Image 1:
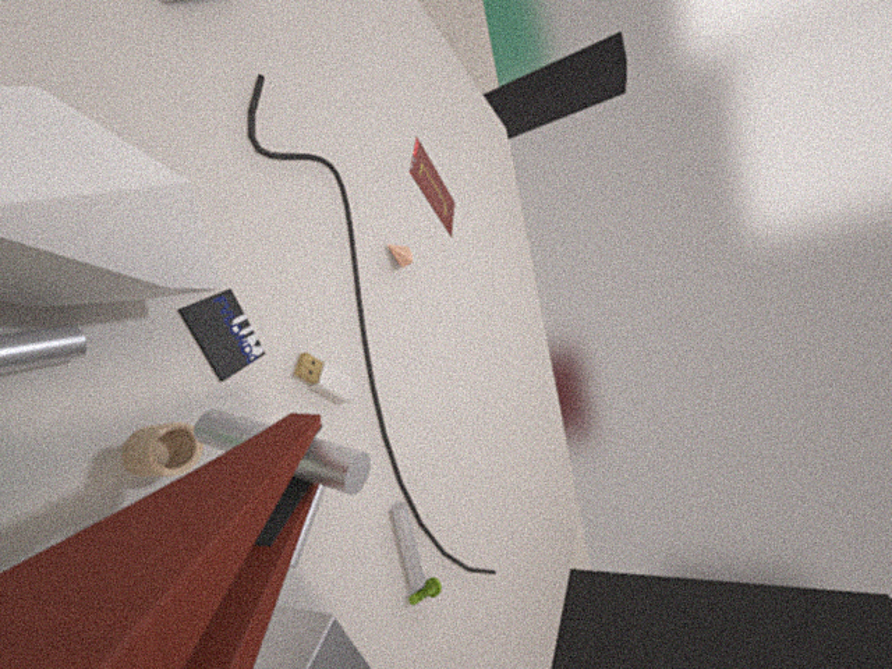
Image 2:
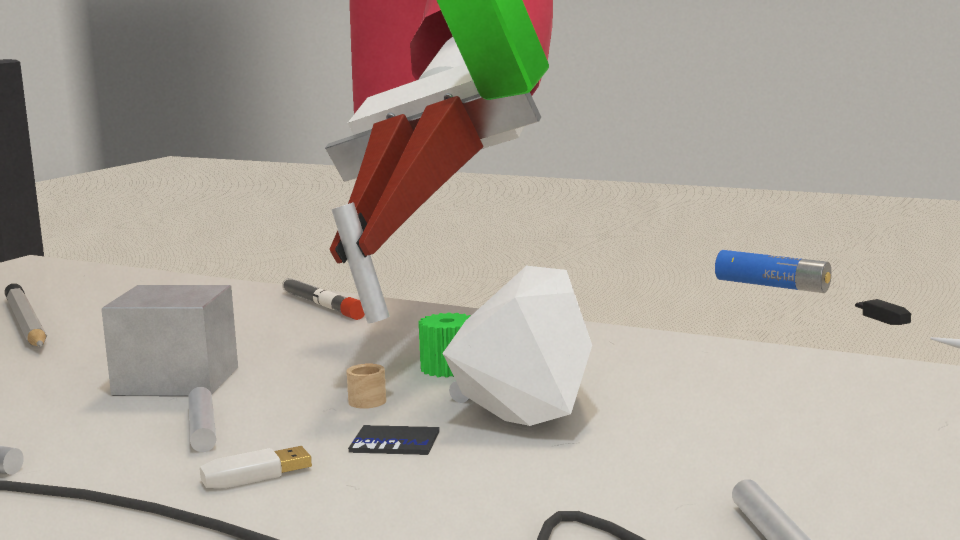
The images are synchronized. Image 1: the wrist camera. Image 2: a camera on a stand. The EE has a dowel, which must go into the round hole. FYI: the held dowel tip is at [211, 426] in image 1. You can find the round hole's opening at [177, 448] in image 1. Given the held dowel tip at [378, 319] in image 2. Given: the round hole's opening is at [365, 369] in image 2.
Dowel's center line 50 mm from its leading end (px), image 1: [353, 471]
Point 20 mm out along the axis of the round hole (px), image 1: [218, 445]
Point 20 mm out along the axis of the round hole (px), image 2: [363, 325]
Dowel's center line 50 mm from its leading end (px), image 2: [343, 208]
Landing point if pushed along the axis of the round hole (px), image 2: [381, 369]
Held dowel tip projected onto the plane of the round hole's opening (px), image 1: [164, 431]
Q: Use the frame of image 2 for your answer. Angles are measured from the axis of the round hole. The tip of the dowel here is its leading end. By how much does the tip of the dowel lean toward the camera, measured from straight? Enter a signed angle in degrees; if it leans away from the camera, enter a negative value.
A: 9°
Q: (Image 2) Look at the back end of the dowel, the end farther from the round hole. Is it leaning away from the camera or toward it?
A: Away
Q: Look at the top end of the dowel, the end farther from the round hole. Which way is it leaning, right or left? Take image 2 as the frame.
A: Left
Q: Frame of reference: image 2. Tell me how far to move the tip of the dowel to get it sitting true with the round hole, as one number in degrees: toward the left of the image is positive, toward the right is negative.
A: 14°
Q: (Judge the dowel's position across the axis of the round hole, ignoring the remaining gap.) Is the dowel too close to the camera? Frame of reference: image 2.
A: Yes.
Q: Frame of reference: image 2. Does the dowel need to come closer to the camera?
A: No.
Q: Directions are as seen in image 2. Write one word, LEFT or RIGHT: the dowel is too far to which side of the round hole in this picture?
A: RIGHT
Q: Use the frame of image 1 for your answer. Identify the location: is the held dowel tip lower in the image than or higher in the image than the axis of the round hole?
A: Higher
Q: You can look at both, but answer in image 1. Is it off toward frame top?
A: Yes
